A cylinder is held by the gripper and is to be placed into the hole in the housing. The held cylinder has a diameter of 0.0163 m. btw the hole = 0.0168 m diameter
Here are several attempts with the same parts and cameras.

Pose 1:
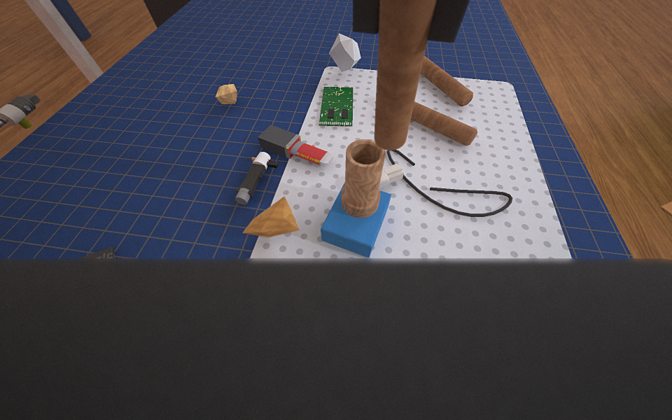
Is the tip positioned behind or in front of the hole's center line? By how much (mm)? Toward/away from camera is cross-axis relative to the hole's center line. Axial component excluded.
In front, 1.5 mm

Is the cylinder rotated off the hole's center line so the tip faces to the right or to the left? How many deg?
Right, 3.4°
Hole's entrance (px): [365, 152]
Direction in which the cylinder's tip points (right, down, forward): [0.10, 0.41, 0.91]

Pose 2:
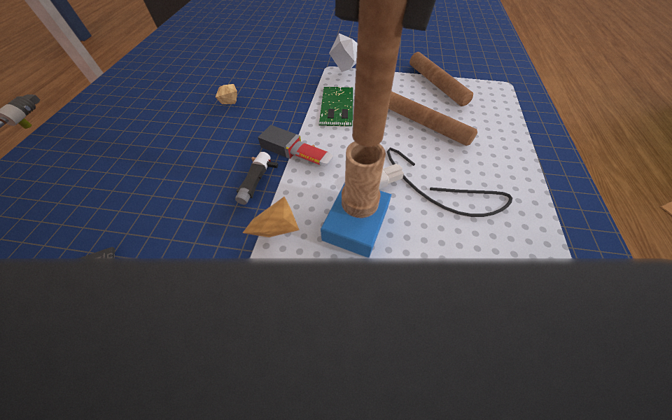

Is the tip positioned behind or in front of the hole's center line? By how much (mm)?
0.0 mm

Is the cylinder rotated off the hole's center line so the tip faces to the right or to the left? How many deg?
0.0°
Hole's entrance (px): [365, 152]
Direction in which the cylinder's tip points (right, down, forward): [0.01, 0.57, 0.82]

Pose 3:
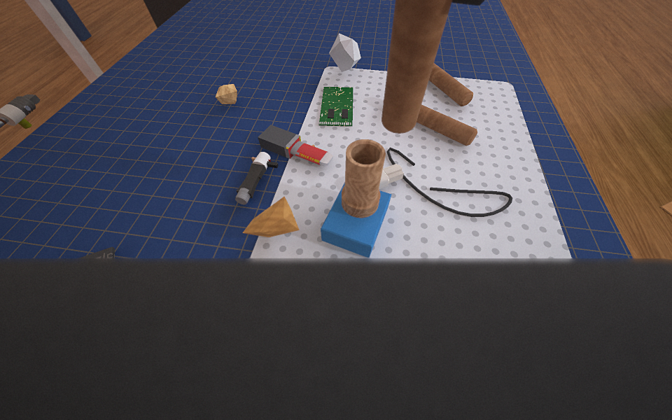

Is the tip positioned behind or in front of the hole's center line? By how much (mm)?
In front, 1.7 mm

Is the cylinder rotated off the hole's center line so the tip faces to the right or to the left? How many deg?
Right, 1.5°
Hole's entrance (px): [365, 152]
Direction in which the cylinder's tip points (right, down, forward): [0.07, 0.39, 0.92]

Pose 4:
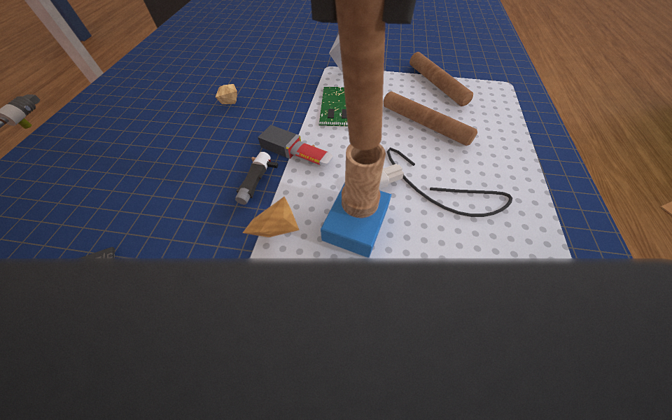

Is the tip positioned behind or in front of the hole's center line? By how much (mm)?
In front, 6.0 mm

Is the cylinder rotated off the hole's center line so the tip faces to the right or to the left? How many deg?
Right, 6.2°
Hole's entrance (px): [365, 152]
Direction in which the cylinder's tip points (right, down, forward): [0.12, 0.55, 0.83]

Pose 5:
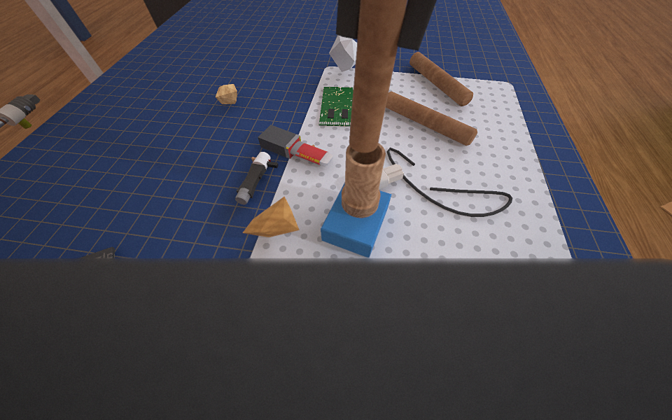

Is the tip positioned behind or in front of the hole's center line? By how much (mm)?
Behind, 3.9 mm

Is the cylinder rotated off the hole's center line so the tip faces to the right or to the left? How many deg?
Left, 1.7°
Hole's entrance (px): [365, 152]
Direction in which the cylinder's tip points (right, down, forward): [-0.02, 0.56, 0.83]

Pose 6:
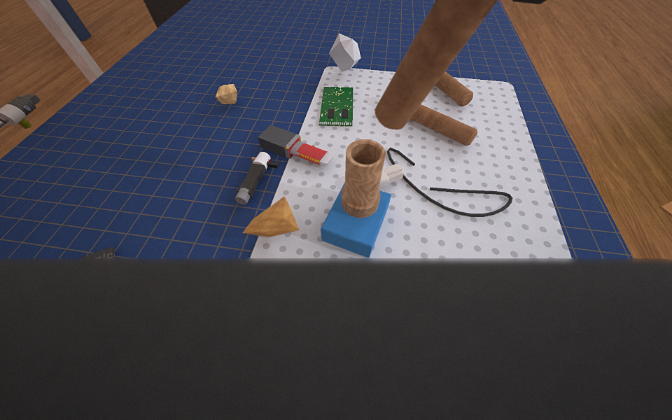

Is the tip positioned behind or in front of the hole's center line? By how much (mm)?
In front, 1.9 mm

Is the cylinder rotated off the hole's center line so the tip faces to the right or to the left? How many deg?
Left, 18.8°
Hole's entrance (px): [365, 152]
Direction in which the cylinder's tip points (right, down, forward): [-0.30, 0.43, 0.85]

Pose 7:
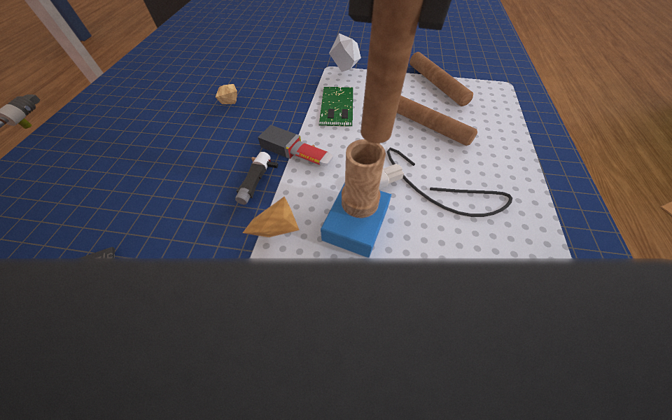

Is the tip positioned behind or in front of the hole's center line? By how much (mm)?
Behind, 2.5 mm

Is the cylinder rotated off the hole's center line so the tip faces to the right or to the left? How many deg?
Left, 0.9°
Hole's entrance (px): [365, 152]
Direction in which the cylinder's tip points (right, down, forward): [0.00, 0.51, 0.86]

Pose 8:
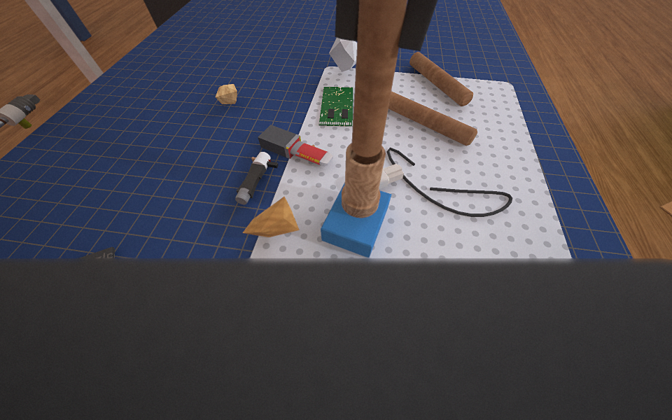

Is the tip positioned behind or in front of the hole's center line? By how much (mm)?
In front, 0.3 mm

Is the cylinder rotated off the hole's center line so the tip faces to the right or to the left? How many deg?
Right, 0.1°
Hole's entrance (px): [365, 152]
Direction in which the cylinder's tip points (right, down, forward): [0.01, 0.57, 0.82]
